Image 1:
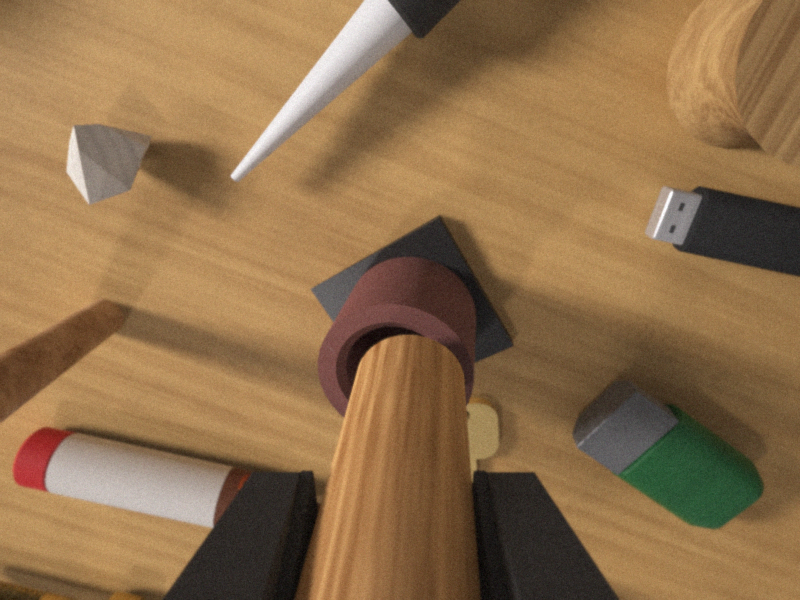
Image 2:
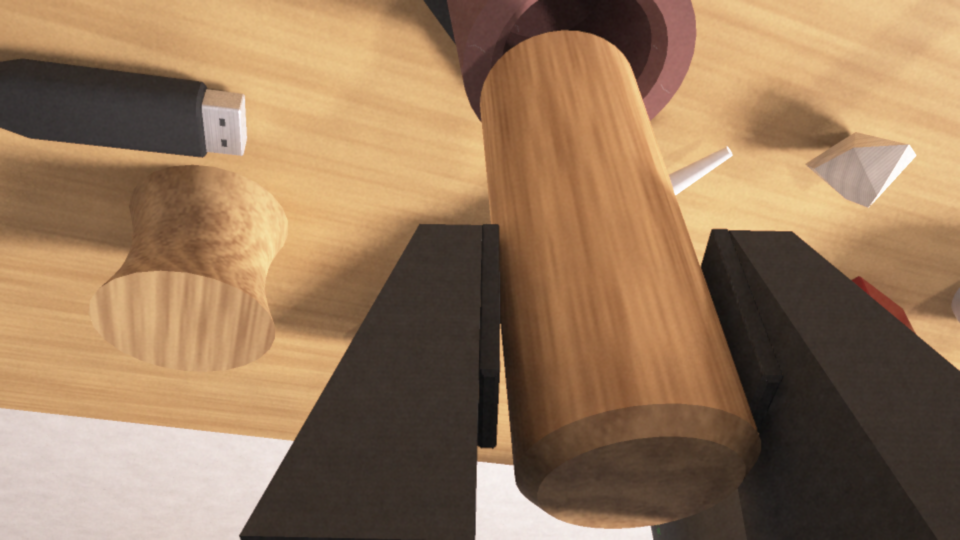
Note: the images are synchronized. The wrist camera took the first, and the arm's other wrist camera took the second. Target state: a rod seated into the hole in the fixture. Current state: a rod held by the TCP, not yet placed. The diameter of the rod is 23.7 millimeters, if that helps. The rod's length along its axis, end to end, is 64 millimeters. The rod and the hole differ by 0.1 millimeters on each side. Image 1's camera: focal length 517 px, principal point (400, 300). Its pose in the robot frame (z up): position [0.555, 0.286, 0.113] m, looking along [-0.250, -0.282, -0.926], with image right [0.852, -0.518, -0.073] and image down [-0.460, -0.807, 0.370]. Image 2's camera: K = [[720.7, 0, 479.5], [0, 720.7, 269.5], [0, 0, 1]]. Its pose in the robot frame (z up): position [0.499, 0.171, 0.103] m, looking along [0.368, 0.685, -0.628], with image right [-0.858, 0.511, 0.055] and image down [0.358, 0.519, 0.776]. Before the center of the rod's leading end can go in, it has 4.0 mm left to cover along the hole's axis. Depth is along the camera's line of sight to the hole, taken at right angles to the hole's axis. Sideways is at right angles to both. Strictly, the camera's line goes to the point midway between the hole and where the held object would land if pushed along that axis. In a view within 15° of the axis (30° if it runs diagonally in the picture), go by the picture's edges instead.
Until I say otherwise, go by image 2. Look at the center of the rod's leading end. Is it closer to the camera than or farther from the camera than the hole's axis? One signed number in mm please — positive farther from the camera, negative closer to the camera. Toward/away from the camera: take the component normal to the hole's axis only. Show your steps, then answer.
Image 2: leading end at (555, 93), hole at (579, 62)
Image 1: leading end at (410, 377), hole at (394, 375)
Let g be the gap along the axis, d the offset away from image 2's camera, and s the offset to the right in image 2
s ≈ -5.0 mm
In image 2 it looks 2.8 mm out along the axis: 0.58 g + 0.81 d + 0.03 s = 2.8
In image 1 it looks -0.7 mm out along the axis: 0.56 g - 0.67 d + 0.5 s = -0.7
Solving: g = 4.1 mm, d = 0.7 mm
So: 0.7
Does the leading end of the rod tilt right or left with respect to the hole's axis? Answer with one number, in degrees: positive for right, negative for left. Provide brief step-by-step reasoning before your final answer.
Leading end at (555, 93)
50 mm back along its center line: (613, 363)
If it were straight, that would be at (647, 361)
The difference has a component of 31.8 px left
At about 9.33 px/mm, that's 31.8 / 9.33 = 3.4 mm
Its tail end leans asin(3.4 / 50) = 4° that way, so its leading end points right
So: 4
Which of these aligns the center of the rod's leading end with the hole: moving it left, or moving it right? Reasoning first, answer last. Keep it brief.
Leading end at (555, 93), hole at (579, 62)
Gap along the axis ≈ 4.0 mm
Pushed straight in, it lands at (550, 78)
Its miss has a component of 32.6 px left
Scale that way ≈ 6.52 px/mm
Offset = 32.6 / 6.52 = 5.0 mm
So: Right
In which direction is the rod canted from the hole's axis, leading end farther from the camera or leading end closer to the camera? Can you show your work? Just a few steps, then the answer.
Leading end at (555, 93)
50 mm back along its center line: (613, 363)
If it were straight, that would be at (647, 361)
The difference has a component of 7.5 px closer to the camera
At about 4.93 px/mm, that's 7.5 / 4.93 = 1.5 mm
Its tail end leans asin(1.5 / 50) = 2° that way, so its leading end points farther from the camera
So: Farther
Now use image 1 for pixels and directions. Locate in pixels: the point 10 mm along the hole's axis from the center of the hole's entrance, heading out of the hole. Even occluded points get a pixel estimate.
(386, 401)
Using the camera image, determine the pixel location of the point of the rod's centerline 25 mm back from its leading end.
(403, 454)
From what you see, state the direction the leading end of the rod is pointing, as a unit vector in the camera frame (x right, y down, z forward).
[0.07, -0.41, 0.91]
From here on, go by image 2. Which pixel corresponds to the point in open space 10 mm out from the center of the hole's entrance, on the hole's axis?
(594, 100)
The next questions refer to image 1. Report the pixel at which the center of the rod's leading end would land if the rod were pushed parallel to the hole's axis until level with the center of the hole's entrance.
(412, 367)
